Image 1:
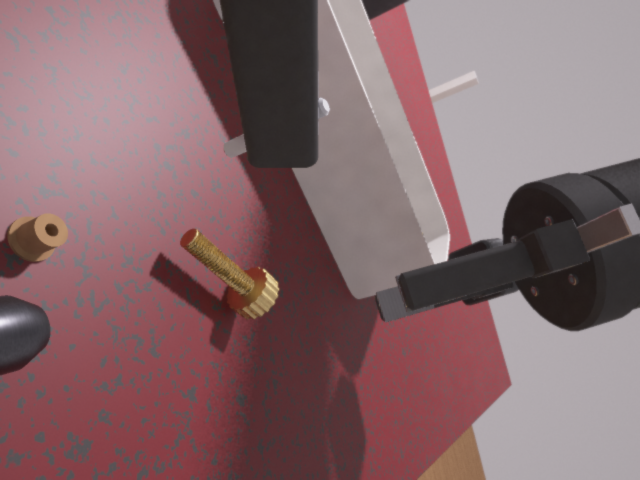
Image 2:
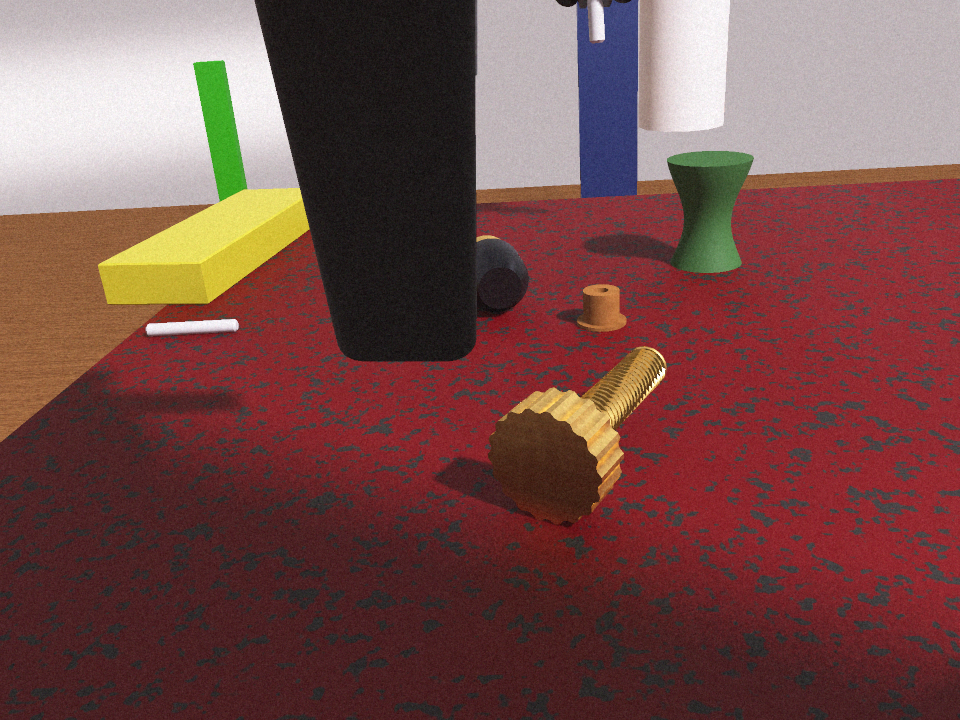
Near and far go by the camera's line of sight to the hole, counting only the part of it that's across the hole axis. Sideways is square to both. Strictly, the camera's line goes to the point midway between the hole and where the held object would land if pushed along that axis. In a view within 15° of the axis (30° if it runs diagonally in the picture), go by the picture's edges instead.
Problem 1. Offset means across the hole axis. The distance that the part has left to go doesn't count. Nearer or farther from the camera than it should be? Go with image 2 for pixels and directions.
nearer

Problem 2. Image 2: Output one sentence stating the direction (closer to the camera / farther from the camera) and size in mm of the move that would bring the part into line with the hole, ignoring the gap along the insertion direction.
Move it 0.6 mm farther from the camera.

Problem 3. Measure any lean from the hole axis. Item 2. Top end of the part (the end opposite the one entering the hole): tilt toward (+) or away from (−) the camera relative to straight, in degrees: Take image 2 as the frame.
-3.4°

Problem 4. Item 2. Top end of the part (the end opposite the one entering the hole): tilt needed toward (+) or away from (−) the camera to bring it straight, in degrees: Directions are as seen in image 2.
3.4°

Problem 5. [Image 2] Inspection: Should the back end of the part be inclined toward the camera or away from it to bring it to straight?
The back end should be inclined 3.4° toward the camera.
